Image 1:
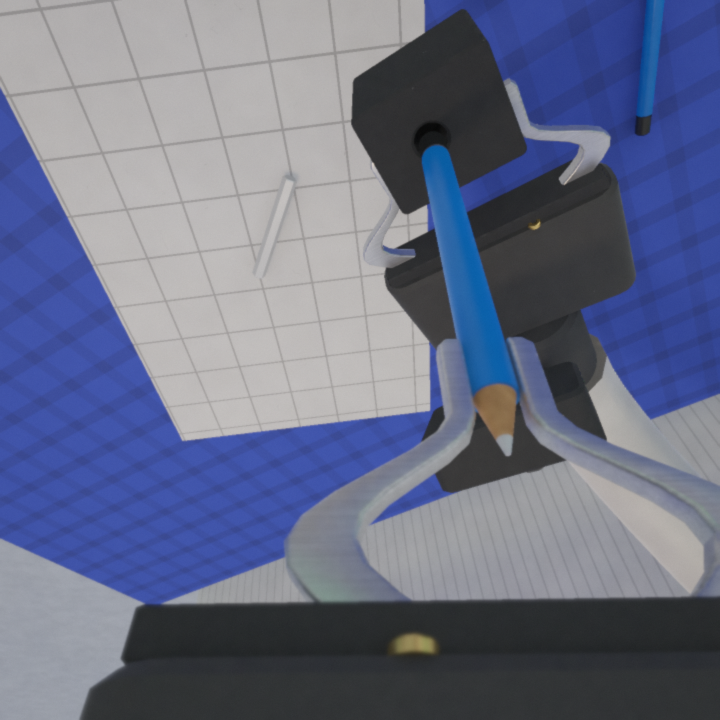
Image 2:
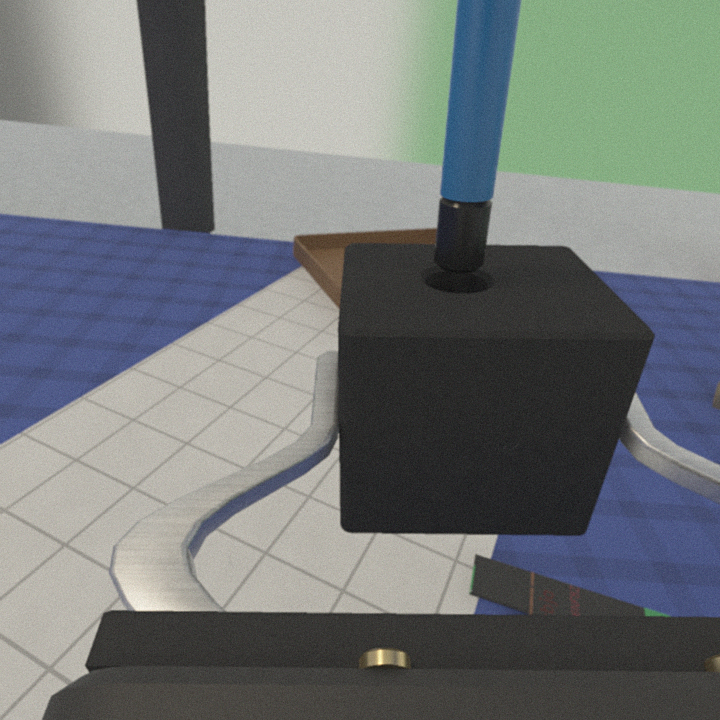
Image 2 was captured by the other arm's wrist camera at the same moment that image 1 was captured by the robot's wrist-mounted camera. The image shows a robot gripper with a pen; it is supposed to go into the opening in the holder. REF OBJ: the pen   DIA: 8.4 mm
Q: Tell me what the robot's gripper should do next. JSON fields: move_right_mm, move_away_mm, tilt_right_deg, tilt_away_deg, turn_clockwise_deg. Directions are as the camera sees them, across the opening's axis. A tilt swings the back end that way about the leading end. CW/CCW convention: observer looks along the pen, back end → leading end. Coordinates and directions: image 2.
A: {"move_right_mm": 0.0, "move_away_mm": 0.0, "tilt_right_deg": 0, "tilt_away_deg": 0, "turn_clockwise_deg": 0}
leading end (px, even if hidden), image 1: (431, 143)
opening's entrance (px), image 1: (431, 140)
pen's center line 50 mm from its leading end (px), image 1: (451, 222)
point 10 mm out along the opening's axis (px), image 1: (434, 153)
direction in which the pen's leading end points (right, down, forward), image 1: [0.00, -0.69, 0.72]
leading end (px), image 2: (458, 266)
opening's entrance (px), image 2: (456, 278)
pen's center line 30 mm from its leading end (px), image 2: (481, 65)
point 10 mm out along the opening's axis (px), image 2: (463, 221)
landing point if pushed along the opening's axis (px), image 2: (456, 278)
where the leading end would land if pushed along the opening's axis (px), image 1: (431, 140)
